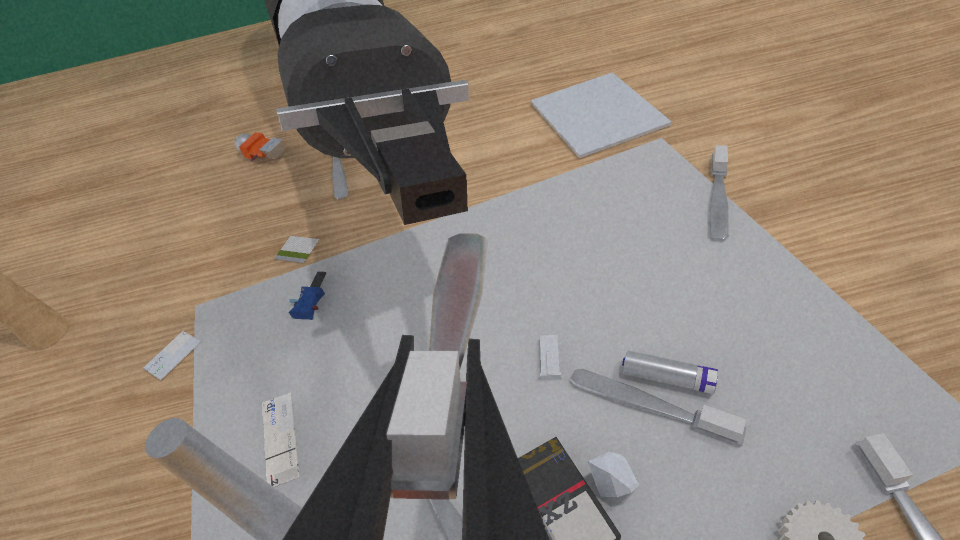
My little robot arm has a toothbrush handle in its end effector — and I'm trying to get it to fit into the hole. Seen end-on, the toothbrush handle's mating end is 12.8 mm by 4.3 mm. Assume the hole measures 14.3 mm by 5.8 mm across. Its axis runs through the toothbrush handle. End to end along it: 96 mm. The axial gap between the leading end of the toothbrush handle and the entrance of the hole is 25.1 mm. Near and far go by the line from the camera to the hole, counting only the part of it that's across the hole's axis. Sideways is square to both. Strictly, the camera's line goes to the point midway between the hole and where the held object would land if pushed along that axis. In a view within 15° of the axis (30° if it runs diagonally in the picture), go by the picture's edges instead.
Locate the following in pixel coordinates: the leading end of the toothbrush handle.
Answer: (468,237)
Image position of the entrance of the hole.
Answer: (435,200)
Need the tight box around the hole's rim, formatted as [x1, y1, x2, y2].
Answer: [415, 190, 454, 209]
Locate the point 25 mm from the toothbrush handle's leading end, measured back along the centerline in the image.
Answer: (461,276)
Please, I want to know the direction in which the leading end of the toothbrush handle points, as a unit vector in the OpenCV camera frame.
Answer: [0.06, -0.48, 0.88]
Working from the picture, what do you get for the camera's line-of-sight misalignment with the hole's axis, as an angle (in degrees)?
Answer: 35
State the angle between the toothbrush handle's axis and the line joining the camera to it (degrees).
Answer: 26
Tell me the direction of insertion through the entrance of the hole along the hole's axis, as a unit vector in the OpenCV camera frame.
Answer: [-0.35, -0.59, 0.73]
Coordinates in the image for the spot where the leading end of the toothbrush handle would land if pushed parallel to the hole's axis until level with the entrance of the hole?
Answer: (443,198)
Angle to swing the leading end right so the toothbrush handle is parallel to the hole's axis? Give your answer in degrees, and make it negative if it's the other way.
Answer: -17
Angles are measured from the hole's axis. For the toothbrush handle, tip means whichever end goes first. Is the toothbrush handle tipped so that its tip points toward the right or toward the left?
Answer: Its tip points toward the right.
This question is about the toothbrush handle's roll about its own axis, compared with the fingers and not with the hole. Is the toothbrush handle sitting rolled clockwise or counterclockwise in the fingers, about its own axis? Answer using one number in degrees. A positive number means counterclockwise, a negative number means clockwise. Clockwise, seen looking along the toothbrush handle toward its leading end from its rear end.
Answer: 7
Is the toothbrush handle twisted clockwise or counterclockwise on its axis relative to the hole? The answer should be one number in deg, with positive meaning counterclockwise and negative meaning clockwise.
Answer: 0
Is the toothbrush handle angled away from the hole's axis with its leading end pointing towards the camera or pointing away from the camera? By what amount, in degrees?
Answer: 20 deg away
